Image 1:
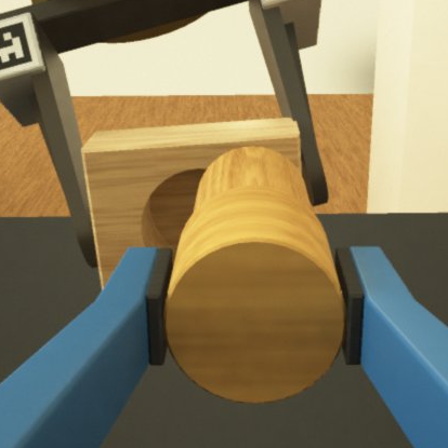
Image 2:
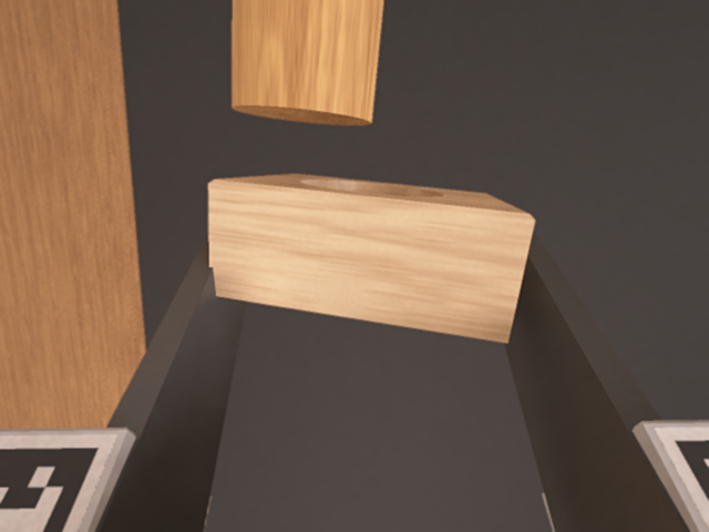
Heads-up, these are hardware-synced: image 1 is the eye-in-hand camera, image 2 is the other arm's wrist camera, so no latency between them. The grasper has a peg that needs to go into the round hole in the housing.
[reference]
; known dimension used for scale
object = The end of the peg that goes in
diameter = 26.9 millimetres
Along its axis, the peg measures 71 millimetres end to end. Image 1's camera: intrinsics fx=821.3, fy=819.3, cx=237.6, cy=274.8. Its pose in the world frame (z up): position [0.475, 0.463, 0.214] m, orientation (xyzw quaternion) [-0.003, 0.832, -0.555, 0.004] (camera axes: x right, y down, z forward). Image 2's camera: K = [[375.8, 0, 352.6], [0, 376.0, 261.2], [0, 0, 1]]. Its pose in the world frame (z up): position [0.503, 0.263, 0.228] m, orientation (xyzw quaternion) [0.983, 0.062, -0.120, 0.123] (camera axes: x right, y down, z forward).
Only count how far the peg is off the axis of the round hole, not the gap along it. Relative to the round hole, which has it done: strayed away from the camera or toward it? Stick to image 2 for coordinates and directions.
toward
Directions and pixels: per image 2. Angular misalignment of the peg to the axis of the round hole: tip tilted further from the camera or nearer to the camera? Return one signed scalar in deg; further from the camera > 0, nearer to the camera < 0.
0
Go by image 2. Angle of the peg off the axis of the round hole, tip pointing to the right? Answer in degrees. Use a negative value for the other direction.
0
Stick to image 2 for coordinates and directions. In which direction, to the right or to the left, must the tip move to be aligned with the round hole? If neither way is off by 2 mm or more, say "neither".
right
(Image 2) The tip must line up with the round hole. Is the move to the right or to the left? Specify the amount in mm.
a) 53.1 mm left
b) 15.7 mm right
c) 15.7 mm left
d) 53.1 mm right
b
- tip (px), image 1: (252, 200)
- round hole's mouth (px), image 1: (202, 228)
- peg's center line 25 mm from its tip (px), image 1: (252, 234)
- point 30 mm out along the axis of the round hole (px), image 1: (196, 270)
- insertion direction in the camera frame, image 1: [0.01, -0.37, 0.93]
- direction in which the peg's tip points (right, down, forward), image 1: [0.01, -0.37, 0.93]
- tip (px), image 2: (303, 116)
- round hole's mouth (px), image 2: (372, 187)
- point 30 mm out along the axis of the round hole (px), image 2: (387, 40)
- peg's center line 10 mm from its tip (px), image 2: (306, 60)
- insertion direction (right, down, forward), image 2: [-0.09, 0.96, 0.26]
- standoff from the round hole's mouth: 12.9 mm
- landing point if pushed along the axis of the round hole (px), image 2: (300, 183)
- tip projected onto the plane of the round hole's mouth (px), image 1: (251, 186)
